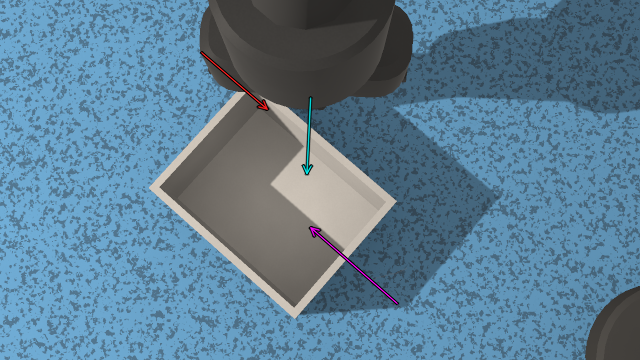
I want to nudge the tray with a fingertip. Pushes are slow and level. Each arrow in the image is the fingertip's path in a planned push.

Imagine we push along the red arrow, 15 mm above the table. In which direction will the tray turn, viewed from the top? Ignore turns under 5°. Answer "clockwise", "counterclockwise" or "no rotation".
clockwise

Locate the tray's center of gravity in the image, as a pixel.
(276, 201)
